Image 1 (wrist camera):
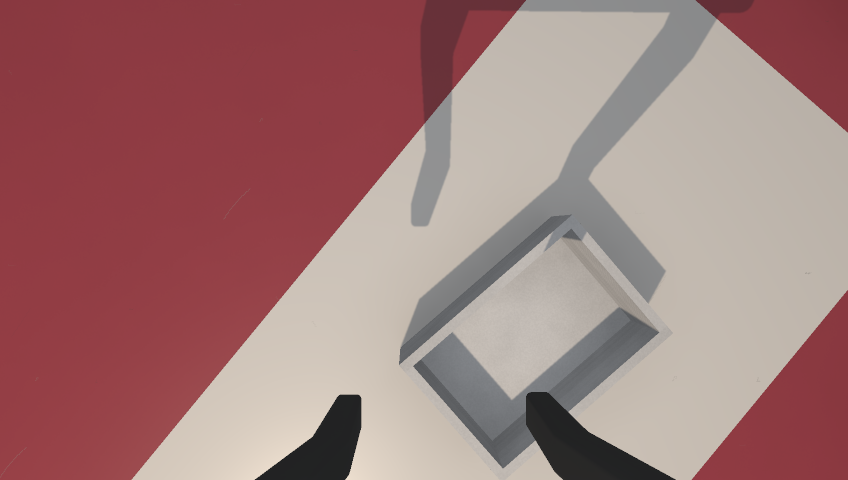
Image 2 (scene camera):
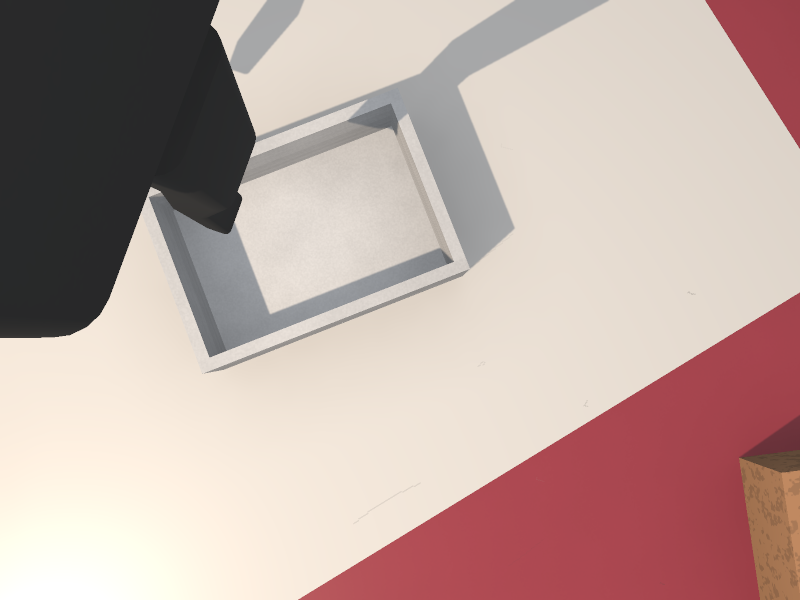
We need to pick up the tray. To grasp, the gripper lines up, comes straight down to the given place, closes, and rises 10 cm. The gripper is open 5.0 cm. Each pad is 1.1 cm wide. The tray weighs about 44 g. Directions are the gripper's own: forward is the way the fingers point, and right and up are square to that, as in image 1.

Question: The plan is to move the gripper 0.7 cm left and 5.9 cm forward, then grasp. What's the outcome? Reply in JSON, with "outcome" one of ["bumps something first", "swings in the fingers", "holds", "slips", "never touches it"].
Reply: {"outcome": "holds"}

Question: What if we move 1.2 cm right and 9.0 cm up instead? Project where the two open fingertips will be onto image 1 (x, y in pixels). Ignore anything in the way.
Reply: [400, 114] and [566, 114]

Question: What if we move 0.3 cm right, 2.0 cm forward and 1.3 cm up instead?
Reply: [376, 352] and [520, 350]

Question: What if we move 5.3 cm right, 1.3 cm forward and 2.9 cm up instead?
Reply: [524, 309] and [674, 308]

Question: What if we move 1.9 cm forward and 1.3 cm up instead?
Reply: [367, 354] and [512, 353]

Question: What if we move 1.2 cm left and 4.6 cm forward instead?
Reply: [342, 368] and [467, 367]

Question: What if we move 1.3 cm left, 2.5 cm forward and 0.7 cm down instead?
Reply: [331, 404] and [472, 402]

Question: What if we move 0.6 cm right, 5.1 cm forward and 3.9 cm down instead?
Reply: [388, 459] and [509, 457]
